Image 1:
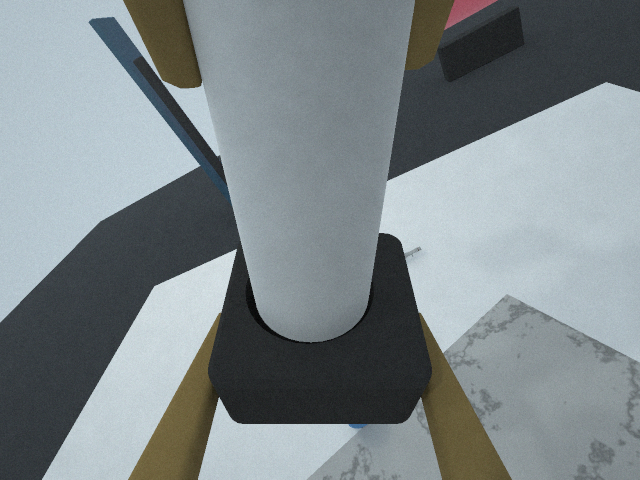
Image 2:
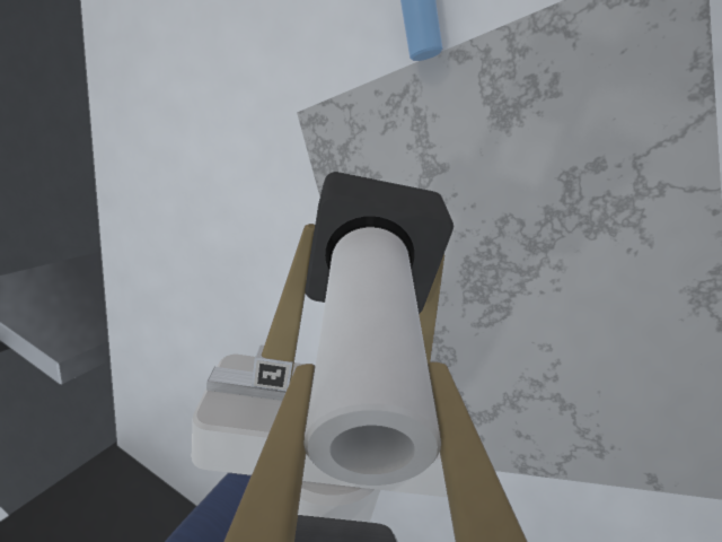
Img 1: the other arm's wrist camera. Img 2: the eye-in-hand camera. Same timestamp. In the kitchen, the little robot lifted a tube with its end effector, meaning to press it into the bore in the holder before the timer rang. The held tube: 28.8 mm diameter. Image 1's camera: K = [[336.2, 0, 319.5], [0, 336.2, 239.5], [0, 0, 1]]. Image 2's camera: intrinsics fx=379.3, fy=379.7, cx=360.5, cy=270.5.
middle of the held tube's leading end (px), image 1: [312, 290]
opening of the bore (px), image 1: [309, 285]
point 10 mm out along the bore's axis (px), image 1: [309, 259]
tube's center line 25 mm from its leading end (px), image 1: [309, 215]
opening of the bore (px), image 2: [369, 256]
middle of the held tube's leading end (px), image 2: [370, 262]
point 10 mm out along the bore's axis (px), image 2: [370, 271]
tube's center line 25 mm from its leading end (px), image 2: [370, 303]
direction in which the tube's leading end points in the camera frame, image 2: [0.02, -0.55, 0.84]
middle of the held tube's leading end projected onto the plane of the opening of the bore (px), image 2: [370, 261]
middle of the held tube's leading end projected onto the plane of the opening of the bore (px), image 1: [312, 291]
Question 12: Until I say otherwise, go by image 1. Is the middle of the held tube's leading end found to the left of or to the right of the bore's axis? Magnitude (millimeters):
0.5 mm right
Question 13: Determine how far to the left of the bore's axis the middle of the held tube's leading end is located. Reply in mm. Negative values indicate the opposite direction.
-0.5
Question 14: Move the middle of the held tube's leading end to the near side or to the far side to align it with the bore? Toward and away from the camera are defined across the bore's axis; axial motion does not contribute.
far side
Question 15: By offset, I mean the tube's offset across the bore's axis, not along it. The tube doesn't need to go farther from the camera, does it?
Yes, it does.
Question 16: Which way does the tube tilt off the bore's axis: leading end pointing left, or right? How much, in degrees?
0°
